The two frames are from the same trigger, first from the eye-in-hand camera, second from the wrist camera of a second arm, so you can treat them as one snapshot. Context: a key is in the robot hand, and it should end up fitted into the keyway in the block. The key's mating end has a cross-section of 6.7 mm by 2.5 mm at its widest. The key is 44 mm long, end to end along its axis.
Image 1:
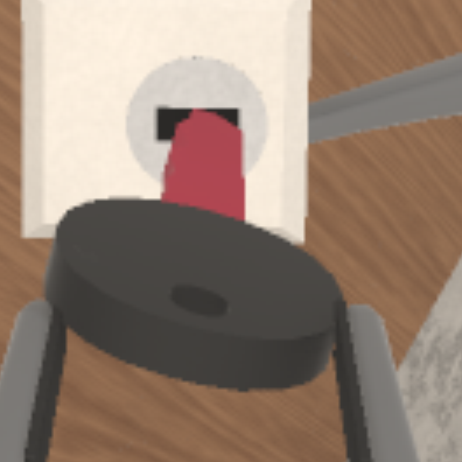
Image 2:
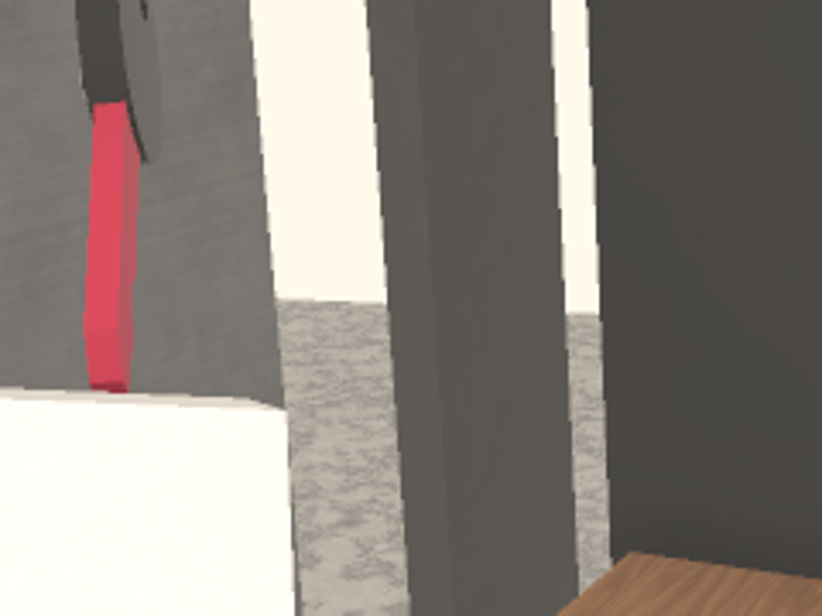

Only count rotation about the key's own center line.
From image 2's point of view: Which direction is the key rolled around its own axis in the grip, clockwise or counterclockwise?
Counterclockwise

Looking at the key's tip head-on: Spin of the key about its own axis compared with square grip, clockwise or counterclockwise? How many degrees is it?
Counterclockwise, 14°

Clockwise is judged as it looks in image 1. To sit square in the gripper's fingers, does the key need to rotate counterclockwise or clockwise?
Counterclockwise
